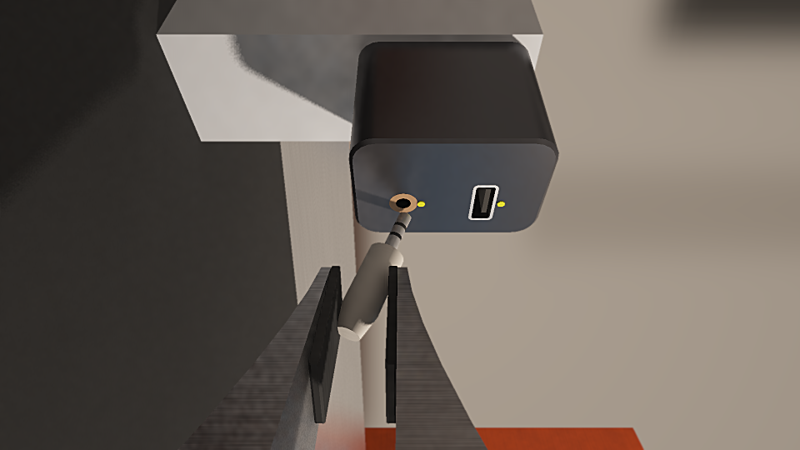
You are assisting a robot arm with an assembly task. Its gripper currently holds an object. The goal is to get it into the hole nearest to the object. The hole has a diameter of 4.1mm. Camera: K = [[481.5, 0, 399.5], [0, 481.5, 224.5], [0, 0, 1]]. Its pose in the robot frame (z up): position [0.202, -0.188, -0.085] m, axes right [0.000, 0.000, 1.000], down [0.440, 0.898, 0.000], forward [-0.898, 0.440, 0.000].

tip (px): x=405, y=215
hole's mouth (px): x=403, y=203
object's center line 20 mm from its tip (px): x=377, y=272
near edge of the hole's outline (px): x=403, y=198
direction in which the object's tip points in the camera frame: [0.36, -0.74, 0.57]
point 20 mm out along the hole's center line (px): x=403, y=264
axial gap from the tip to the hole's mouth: 1.6 mm
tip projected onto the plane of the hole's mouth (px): x=405, y=210
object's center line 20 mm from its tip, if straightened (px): x=406, y=276
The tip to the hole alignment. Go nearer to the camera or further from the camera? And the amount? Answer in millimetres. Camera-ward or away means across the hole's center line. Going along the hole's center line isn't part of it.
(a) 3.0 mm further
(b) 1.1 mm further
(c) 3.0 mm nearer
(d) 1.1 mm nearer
c
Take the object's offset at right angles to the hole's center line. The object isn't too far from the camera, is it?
Yes, it is.
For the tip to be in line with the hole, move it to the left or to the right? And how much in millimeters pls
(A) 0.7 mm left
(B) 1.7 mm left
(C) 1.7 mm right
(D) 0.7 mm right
A
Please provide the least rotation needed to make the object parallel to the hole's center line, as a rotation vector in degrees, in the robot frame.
[9, -19, -1]
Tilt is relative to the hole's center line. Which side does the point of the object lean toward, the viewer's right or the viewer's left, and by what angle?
The viewer's right, 21°
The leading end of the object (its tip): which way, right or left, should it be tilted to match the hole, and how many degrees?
Left, 21°
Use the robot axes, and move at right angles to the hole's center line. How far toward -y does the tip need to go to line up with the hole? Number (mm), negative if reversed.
+2.7
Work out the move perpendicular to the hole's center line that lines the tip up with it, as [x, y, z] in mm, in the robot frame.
[1.3, -2.7, -0.7]
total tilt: 21 deg
